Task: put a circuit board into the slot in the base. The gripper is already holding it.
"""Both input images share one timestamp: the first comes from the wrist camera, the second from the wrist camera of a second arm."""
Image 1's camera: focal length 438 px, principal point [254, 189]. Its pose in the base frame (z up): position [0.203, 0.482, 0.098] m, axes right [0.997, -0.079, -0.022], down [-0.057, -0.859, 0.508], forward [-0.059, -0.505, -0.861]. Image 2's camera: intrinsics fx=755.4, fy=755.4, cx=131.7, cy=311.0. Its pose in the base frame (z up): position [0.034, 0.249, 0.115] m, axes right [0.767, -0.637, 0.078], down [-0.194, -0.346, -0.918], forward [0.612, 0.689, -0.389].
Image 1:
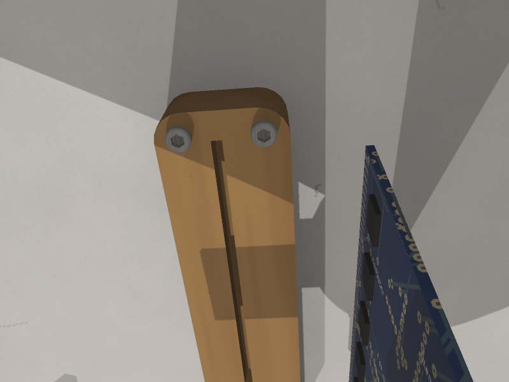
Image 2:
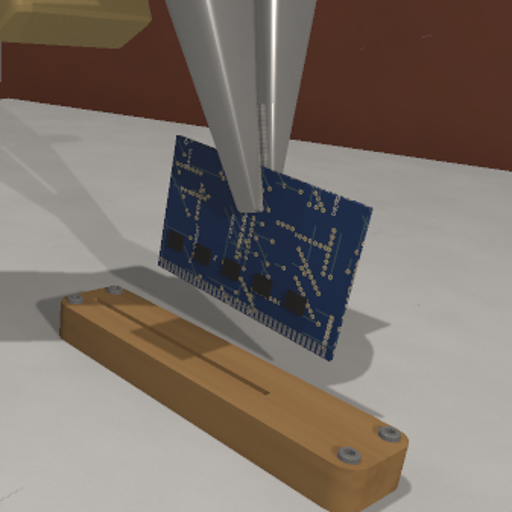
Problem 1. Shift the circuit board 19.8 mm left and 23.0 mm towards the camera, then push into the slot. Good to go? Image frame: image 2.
Not yet. Tilt the circuit board's tail end 2.7° left and 2.9° away from the camera, pivoting on its leading end. Then make that move, and slide it straight in.
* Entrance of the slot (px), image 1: [235, 285]
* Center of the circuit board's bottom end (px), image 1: [358, 290]
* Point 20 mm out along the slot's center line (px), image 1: [230, 349]
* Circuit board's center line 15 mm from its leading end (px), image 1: [370, 343]
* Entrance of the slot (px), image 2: [171, 340]
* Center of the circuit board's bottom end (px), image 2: [236, 308]
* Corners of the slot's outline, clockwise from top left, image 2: [94, 299], [99, 298], [268, 391], [262, 393]
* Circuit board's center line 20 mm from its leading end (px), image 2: [246, 254]
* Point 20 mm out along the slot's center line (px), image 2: [177, 282]
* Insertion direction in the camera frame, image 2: [-0.08, 0.92, 0.39]
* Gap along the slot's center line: 4.6 mm
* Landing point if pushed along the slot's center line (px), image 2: [234, 320]
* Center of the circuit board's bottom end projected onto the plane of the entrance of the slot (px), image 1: [355, 277]
